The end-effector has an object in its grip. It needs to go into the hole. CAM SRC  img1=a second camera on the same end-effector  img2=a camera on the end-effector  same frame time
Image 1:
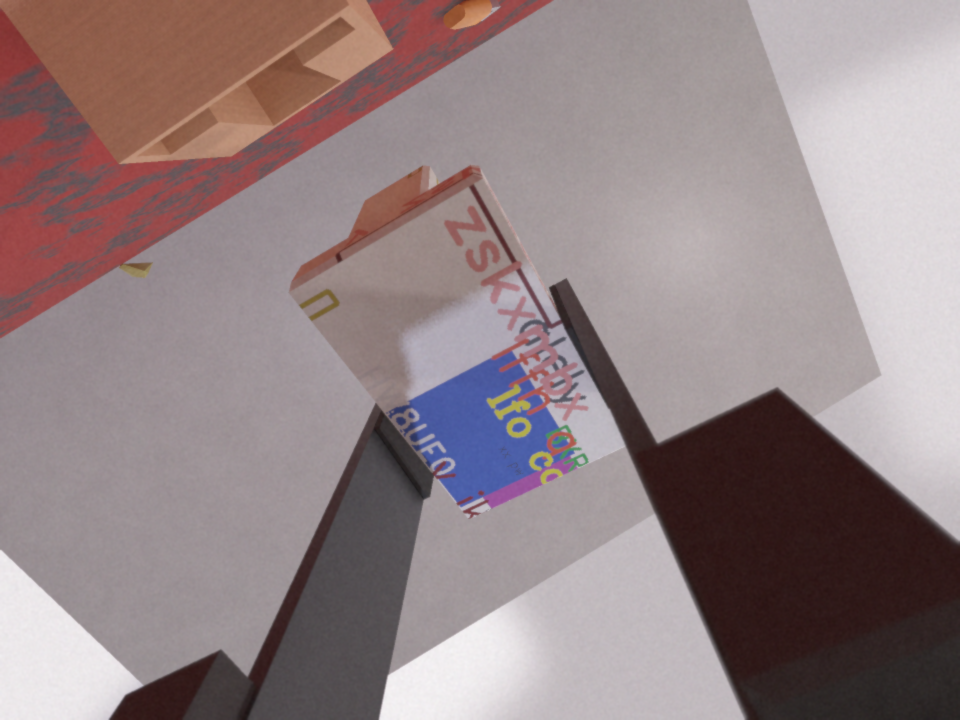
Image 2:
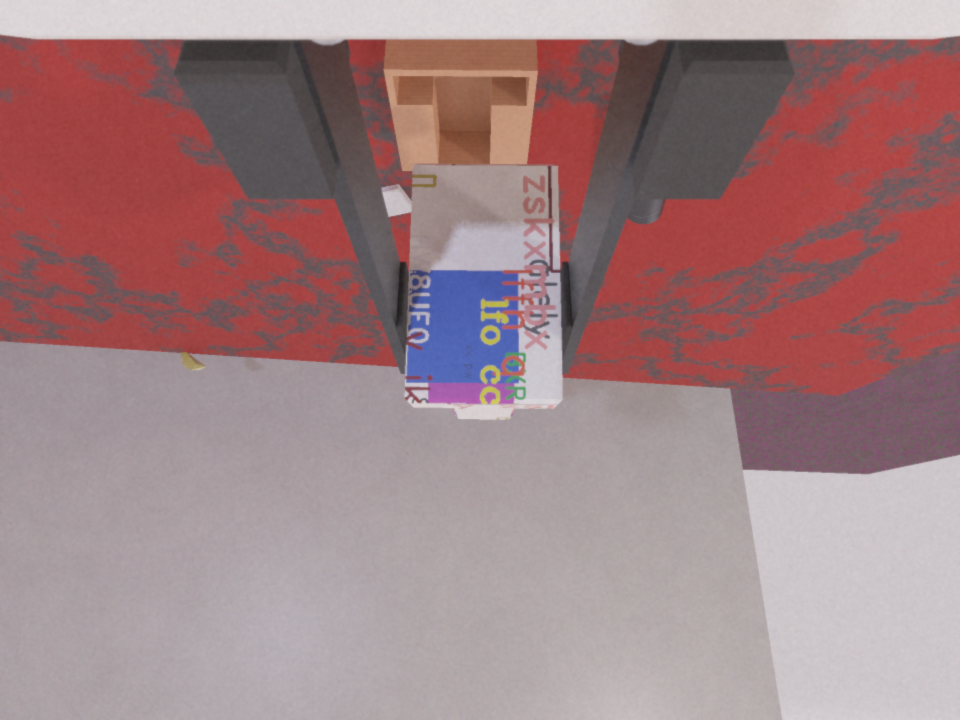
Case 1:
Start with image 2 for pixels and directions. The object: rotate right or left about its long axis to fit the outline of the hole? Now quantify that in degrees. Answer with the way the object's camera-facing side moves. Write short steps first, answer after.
Across its leading end, its midline runs from (424, 196) to (546, 196)
Matched to the hole, that would run from (424, 195) to (546, 197)
So it's rolled about 1° left
Answer: 1° right
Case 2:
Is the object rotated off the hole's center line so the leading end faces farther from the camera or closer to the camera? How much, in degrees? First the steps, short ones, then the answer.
If it were straight, the object would be seen about 54° from end-on
It's seen about 63° from end-on
Its back end leans 63 - 54 = 9° farther from the camera, so its leading end points closer to the camera
Answer: 9° closer
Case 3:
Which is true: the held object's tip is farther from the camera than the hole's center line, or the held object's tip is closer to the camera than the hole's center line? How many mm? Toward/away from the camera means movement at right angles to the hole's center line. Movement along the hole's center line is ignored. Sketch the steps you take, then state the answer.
Image 2: leading end at (485, 196), hole at (462, 126)
Image 1: leading end at (387, 203), hole at (277, 97)
Let g be the gap along the axis, d the offset away from image 2's camera, and s the offset to the right in image 2
s ≈ 7.6 mm
In image 2 it looks 20.8 mm out along the axis: 0.74 g + 0.68 d - 0.02 s = 20.8
In image 1 it looks 26.9 mm out along the axis: 0.98 g + 0.2 d - 0.05 s = 26.9
Solving: g = 27.7 mm, d = 0.7 mm
Answer: 0.7 mm farther
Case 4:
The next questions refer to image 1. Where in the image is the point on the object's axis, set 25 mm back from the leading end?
(448, 297)
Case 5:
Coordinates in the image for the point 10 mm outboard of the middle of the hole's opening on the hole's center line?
(307, 144)
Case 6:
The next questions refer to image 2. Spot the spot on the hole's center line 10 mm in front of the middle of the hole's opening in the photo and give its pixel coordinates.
(462, 150)
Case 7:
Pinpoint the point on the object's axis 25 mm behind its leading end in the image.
(484, 269)
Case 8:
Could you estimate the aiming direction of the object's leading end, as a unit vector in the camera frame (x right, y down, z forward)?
[0.01, -0.98, 0.21]
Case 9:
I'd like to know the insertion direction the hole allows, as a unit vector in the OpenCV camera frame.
[0.00, -0.93, 0.36]
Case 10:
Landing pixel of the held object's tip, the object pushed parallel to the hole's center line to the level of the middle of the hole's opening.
(485, 128)
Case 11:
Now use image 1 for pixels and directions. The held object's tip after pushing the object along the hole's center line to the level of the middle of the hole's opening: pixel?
(310, 76)
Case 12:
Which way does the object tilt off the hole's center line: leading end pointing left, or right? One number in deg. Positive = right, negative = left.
-2
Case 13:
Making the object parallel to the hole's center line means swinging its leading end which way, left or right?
Right
